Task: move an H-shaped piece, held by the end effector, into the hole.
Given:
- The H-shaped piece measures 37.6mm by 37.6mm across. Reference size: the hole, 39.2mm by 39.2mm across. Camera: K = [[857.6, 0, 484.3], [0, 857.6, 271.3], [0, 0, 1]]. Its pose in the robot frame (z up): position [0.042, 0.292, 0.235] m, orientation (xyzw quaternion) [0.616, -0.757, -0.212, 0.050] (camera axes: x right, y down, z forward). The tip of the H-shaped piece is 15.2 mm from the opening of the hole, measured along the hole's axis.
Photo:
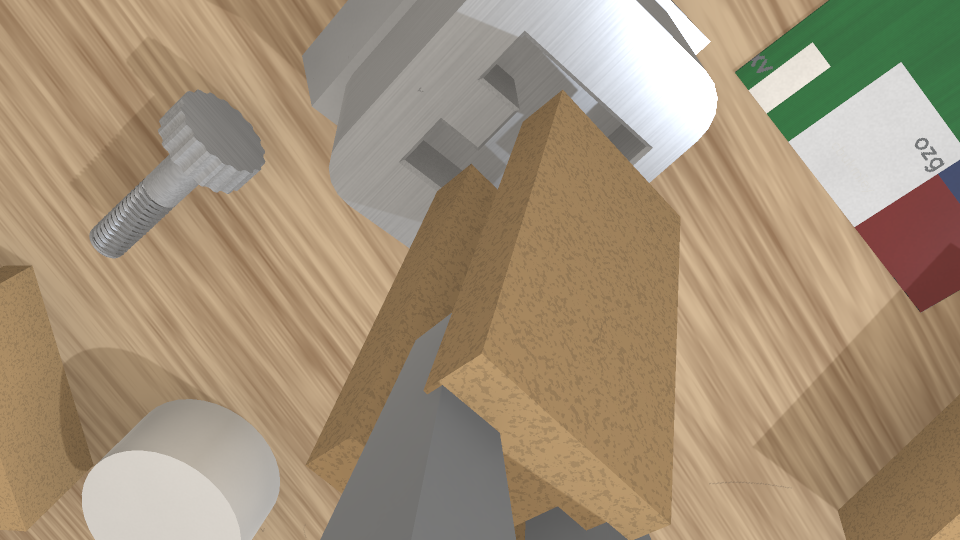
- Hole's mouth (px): (526, 155)
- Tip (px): (556, 203)
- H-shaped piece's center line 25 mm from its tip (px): (539, 270)
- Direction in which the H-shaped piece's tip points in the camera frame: [0.20, -0.58, 0.79]
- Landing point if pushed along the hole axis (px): (548, 169)
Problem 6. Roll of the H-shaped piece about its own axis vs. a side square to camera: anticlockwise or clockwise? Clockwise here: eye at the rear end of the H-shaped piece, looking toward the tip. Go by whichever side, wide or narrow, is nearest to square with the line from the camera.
Clockwise
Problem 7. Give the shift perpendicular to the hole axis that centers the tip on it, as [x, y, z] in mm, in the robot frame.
[4.9, 4.0, 2.1]
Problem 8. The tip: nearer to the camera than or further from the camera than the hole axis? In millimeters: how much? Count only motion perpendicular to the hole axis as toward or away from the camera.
5.0 mm further
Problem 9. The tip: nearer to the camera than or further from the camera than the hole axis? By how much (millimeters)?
5.0 mm further
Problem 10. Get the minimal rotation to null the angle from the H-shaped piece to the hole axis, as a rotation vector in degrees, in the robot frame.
[13, -3, 3]
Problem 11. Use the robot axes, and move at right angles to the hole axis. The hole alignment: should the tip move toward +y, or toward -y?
+y
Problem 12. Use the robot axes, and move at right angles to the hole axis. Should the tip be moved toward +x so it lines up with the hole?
Yes
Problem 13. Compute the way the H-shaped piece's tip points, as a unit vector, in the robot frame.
[0.21, -0.07, -0.97]
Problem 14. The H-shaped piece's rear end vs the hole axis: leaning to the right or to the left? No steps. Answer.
Left
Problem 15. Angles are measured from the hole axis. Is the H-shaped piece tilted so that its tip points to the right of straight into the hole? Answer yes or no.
yes
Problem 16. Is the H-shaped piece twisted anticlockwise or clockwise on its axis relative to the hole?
Clockwise
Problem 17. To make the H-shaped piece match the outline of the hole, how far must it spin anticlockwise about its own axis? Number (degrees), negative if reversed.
2
